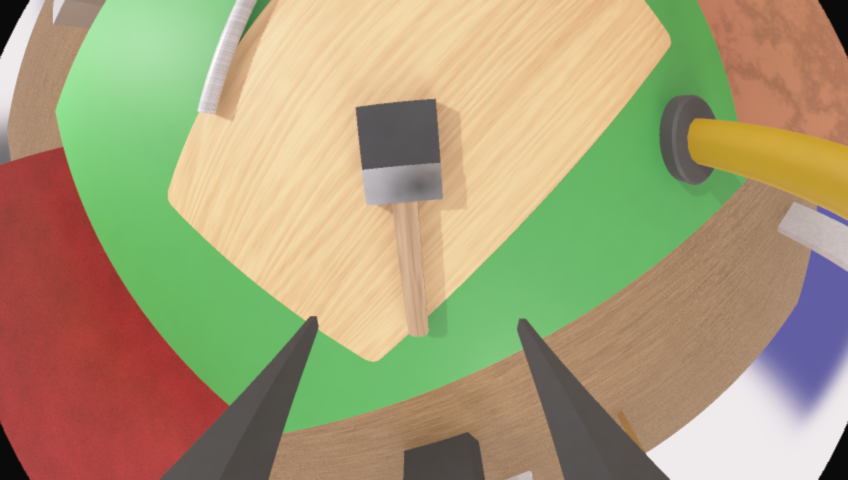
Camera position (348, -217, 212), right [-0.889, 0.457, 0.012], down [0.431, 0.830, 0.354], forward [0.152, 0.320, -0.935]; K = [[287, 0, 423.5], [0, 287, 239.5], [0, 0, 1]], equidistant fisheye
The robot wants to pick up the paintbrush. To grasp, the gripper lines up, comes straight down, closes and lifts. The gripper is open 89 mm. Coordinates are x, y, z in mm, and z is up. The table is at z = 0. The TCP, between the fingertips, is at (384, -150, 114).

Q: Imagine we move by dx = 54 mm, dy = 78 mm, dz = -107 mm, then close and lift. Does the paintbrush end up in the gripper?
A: No

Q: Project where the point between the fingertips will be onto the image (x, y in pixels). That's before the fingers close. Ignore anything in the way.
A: (406, 334)

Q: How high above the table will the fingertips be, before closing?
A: 7 mm
